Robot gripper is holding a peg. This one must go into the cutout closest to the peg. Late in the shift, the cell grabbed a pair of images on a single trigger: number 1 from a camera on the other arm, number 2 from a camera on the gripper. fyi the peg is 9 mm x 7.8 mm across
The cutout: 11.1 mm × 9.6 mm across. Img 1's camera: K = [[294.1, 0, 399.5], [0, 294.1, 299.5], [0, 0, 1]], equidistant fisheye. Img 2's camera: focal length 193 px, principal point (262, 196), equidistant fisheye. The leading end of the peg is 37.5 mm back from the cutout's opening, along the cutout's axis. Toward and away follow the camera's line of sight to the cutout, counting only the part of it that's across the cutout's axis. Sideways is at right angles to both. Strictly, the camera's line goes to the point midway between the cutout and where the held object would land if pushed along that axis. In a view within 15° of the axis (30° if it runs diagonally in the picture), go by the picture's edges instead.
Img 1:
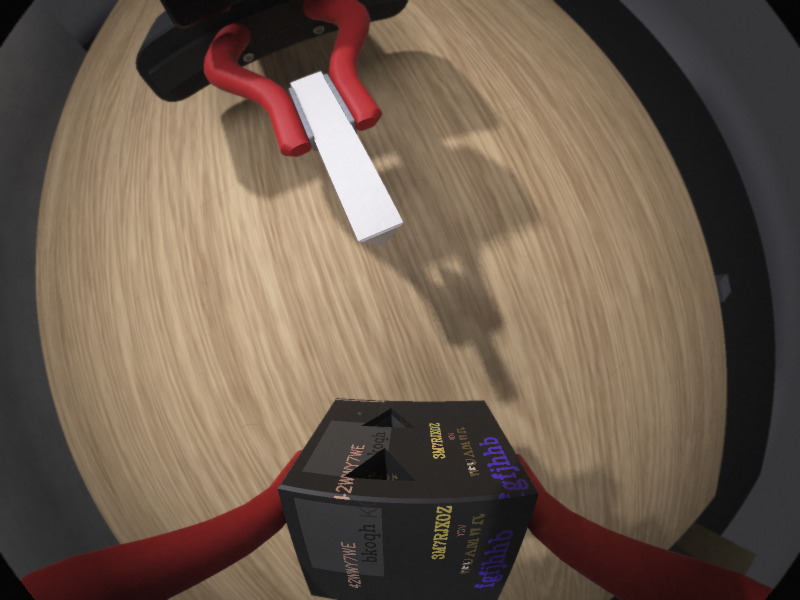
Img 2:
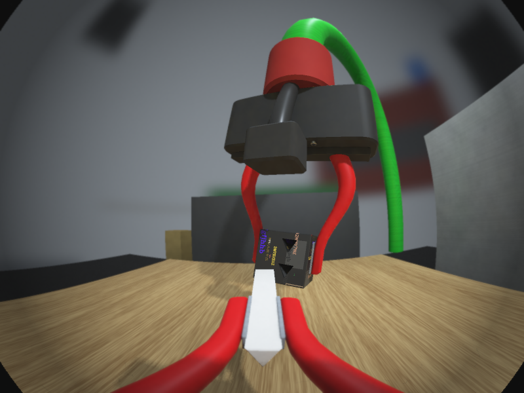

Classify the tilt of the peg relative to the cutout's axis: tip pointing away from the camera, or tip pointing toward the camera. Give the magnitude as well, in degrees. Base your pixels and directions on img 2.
18° away
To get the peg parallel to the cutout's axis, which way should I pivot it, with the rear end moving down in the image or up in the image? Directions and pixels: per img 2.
Up
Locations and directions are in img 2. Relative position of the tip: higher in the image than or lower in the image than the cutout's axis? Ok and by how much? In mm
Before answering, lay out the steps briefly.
Tip at (264, 273), cutout at (285, 269)
Gap along the axis ≈ 37.5 mm
Pushed straight in, it lands at (287, 267)
Its miss has a component of 1.3 px up in the image
Scale that way ≈ 1.44 px/mm
Offset = 1.3 / 1.44 = 0.9 mm
Answer: 0.9 mm higher
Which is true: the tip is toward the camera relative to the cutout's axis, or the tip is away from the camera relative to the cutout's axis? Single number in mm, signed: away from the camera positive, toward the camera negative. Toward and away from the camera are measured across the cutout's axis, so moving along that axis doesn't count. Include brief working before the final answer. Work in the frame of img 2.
Img 2: tip at (264, 273), cutout at (285, 269)
Img 1: tip at (382, 238), cutout at (389, 420)
Let g be the gap along the axis, d the offset away from img 2's camera, and s the offset downward in img 2
s ≈ -0.9 mm
In img 2 it looks 10.5 mm out along the axis: 0.33 g + 0.94 d + 0.01 s = 10.5
In img 1 it looks 32.7 mm out along the axis: 0.89 g + 0.18 d + 0.42 s = 32.7
Solving: g = 37.6 mm, d = -2.0 mm
Answer: -2.0
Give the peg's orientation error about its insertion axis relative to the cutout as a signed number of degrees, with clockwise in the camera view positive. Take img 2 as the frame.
-5°
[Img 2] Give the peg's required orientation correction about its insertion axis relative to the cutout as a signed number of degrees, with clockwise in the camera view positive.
5°
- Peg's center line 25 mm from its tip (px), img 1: (339, 148)
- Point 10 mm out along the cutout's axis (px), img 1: (389, 376)
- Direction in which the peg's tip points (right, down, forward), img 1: [0.41, 0.90, -0.17]
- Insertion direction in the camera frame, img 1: [-0.01, 1.00, 0.06]
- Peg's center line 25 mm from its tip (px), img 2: (264, 299)
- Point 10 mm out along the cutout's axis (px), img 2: (280, 270)
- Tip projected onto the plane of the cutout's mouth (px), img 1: (382, 423)
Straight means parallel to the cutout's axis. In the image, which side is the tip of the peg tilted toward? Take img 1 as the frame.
Right
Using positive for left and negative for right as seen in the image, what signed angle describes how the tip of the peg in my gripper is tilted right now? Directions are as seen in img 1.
-24°
